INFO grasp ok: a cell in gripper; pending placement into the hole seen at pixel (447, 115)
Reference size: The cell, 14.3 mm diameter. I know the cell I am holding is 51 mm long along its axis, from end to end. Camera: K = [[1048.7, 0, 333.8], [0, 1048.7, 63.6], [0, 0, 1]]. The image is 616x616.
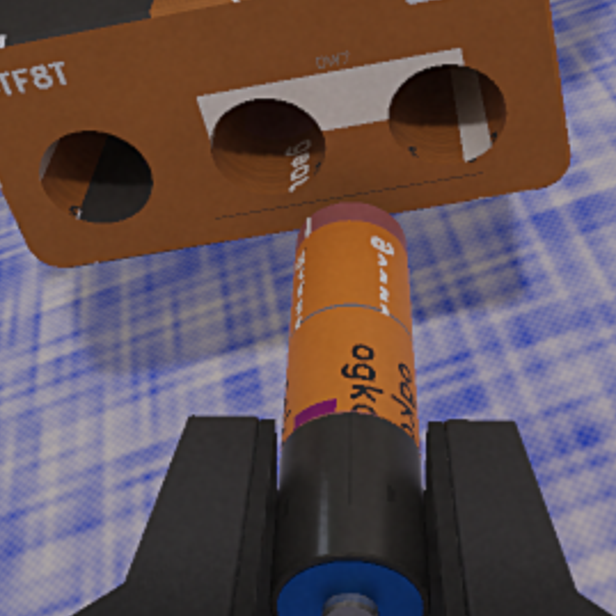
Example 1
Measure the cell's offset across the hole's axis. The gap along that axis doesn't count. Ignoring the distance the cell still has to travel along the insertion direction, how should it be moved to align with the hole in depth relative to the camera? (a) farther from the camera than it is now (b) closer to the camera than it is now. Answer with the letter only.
b
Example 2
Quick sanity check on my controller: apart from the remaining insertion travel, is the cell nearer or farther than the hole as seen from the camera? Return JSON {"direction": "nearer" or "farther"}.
{"direction": "farther"}
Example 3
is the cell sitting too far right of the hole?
no
